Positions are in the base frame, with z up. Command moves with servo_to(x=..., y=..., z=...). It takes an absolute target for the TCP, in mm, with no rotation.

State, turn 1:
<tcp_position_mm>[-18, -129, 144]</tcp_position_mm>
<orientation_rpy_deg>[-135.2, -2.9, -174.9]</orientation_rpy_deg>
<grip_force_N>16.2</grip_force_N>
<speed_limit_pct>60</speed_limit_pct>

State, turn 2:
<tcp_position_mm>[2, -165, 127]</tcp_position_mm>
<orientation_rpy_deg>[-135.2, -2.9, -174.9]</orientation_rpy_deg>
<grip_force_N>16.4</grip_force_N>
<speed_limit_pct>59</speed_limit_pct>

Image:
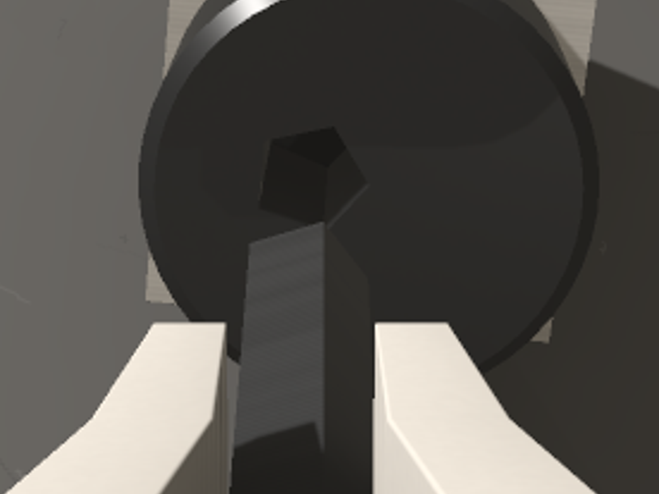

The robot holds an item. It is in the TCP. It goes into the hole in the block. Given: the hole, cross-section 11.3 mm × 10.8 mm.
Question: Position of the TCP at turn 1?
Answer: [-18, -129, 144]

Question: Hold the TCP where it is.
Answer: servo_to(x=2, y=-165, z=127)
